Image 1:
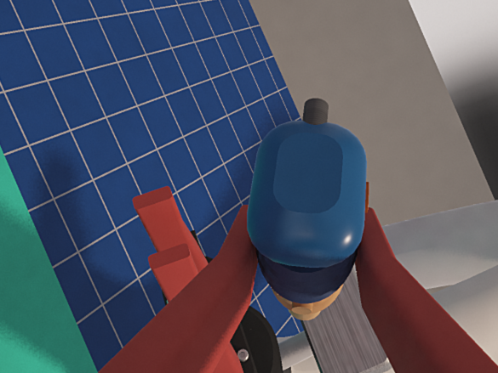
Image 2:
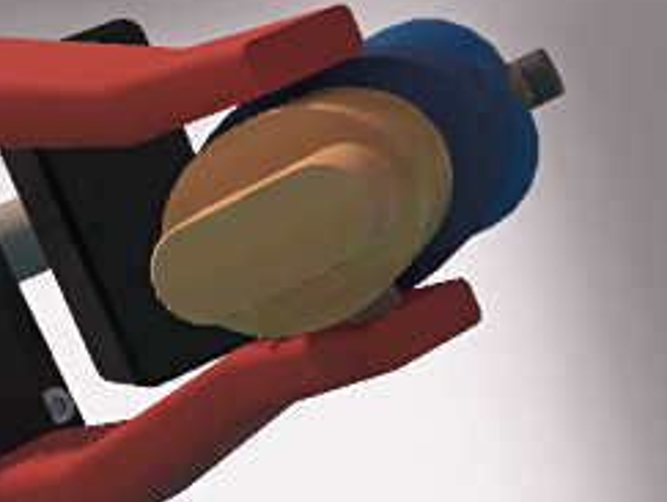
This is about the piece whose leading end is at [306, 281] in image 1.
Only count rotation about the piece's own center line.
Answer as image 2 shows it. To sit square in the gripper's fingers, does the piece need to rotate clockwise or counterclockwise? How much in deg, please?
clockwise, 4 degrees

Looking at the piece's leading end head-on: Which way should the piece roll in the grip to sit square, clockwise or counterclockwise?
clockwise

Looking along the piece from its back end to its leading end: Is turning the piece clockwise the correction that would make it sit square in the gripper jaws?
no

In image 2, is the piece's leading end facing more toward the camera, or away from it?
toward

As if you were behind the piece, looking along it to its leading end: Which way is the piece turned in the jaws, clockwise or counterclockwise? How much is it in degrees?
clockwise, 4 degrees
